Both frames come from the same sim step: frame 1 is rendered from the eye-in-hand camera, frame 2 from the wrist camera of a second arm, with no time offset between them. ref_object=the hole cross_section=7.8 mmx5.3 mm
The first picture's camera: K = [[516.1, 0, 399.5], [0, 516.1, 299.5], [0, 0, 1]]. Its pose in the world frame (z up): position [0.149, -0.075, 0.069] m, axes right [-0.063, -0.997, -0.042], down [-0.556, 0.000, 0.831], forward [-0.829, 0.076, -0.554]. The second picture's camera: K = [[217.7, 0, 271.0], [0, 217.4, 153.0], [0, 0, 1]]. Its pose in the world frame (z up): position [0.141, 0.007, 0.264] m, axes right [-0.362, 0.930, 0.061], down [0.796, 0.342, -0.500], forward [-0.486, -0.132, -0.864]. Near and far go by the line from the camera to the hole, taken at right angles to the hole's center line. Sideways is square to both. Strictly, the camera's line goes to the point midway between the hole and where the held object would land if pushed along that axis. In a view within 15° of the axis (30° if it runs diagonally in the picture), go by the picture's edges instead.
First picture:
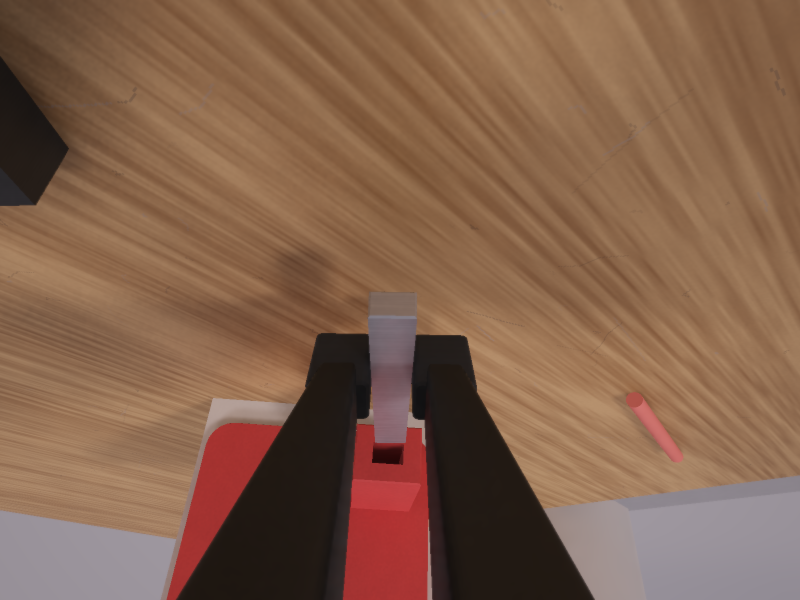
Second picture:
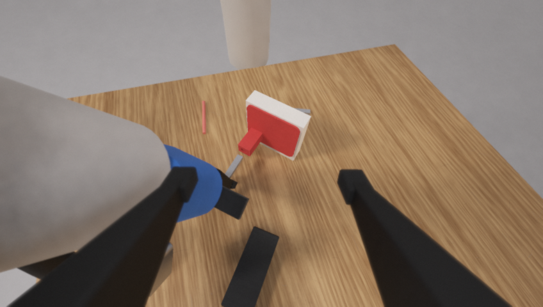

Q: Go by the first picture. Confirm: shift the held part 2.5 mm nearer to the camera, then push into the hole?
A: Not yet. Swing the held part's tail end 4° to the right, pivoting on its leading end. Twist it 2° clockwise, as seen from its tail end. Then make that move, and guide it straight in.

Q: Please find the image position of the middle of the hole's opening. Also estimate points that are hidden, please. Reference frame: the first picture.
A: [388, 453]

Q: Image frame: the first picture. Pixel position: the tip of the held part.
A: [390, 433]

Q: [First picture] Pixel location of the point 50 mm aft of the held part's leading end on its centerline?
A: [392, 330]

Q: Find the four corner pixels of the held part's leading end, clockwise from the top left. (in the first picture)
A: [375, 423], [405, 424], [405, 443], [375, 443]

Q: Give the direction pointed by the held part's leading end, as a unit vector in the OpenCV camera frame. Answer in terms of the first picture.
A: [-0.02, 0.55, 0.83]

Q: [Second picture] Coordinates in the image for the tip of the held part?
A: [240, 156]

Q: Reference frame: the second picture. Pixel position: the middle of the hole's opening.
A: [243, 150]

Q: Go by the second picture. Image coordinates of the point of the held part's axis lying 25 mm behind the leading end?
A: [230, 172]

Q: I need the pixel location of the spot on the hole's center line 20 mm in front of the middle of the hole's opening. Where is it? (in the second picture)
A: [234, 162]

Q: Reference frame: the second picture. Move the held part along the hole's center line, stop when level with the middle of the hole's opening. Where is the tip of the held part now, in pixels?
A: [243, 151]

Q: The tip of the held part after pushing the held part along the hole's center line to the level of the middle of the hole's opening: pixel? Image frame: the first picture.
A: [388, 443]
